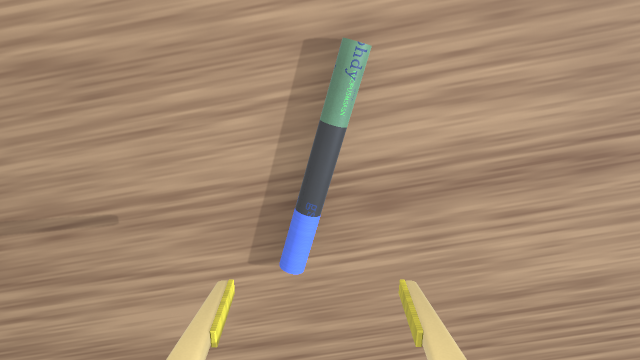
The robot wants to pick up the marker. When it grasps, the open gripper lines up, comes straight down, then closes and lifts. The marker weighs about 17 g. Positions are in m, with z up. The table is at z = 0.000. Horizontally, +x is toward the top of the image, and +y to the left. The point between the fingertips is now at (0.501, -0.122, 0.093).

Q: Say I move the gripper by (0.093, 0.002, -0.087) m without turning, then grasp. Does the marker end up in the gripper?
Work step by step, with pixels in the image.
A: Open fingertips: (251, 41) and (375, 41)
Their height above the table: 0.006 m
Way in: clear.
The fingers overlap it by 0.010 m from their tips.
Width at the pads: 0.016 m
Once gripped, the pads press on it head-on.
Weight: about 17 g
Center of mass: (321, 165), 0.069 m horizontally from the middle of where it's gripped
The pads can hold that.
Answer: Yes.
